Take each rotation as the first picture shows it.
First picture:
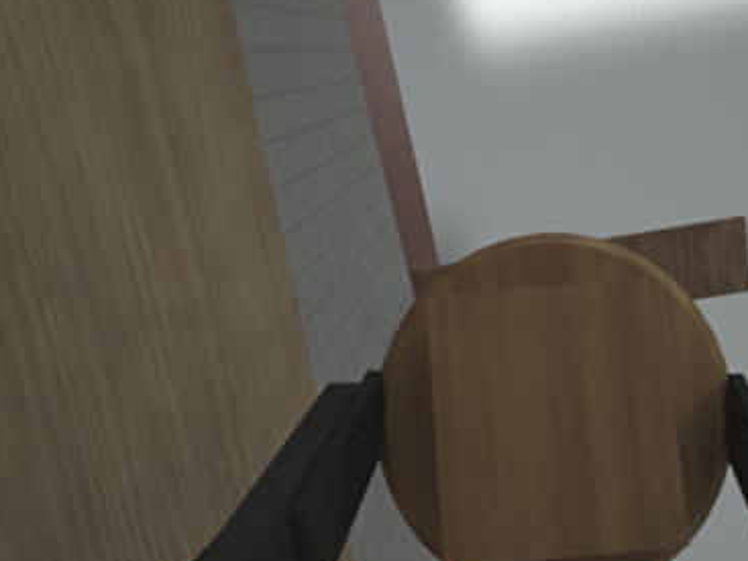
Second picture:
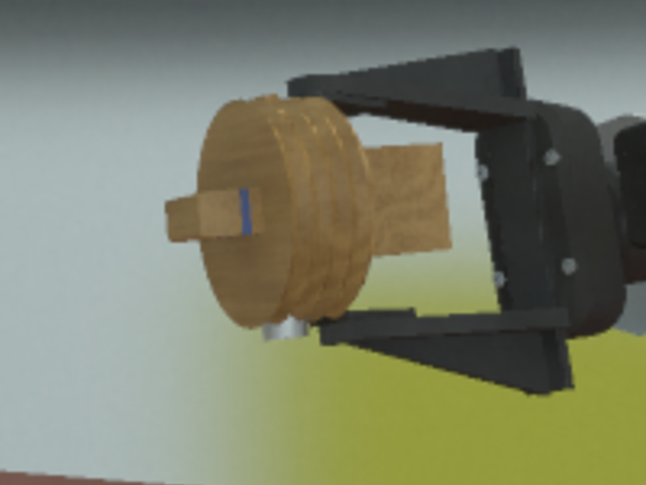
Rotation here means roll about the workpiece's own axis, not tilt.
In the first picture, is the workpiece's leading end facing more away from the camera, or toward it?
away
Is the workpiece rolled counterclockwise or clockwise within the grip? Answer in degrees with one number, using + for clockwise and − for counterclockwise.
-6
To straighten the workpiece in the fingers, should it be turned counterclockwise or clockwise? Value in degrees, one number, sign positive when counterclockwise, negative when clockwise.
-6
